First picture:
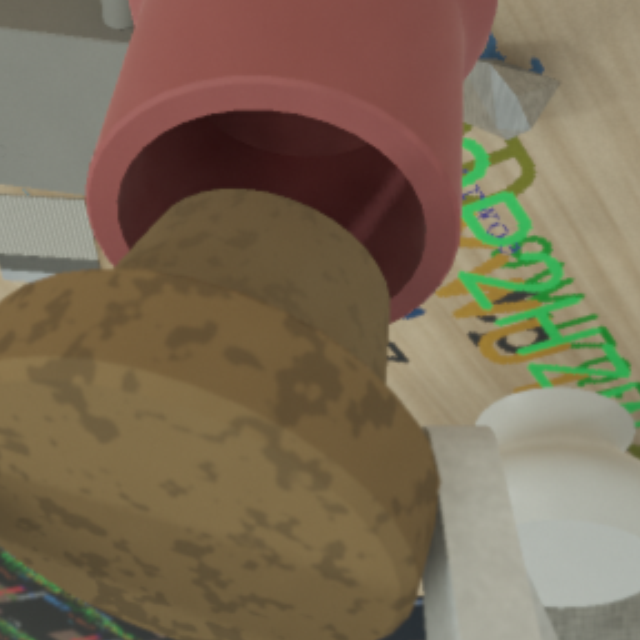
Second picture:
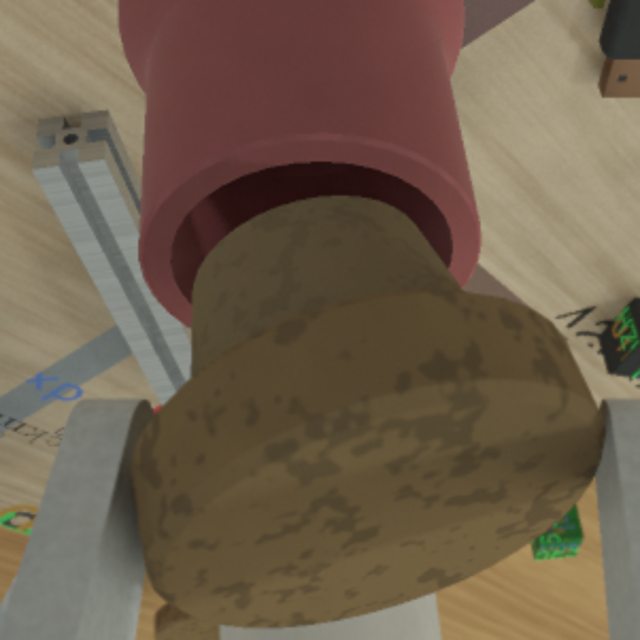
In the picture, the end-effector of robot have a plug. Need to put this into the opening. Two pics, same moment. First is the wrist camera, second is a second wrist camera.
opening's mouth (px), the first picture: x=269, y=232
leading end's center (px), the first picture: x=266, y=285
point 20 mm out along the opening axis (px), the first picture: x=237, y=426
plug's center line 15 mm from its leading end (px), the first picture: x=208, y=423
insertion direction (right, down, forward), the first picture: [0.13, -0.79, 0.60]
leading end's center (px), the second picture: x=311, y=279
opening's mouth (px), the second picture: x=314, y=262
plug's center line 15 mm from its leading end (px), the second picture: x=355, y=417
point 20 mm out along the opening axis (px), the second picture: x=329, y=446
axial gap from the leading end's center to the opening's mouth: 4.0 mm
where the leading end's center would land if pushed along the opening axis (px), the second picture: x=309, y=246
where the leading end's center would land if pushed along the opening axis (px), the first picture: x=272, y=251
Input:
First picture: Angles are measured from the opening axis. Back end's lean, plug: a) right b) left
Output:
b
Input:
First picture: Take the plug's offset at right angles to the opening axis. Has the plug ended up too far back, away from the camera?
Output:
Yes
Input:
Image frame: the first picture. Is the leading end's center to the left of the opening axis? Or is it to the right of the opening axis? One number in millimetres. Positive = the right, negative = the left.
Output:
0.5
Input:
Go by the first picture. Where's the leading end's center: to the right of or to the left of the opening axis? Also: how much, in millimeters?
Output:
0.5 mm right
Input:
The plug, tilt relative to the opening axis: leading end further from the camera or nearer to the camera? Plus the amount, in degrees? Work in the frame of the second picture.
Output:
1 degree nearer
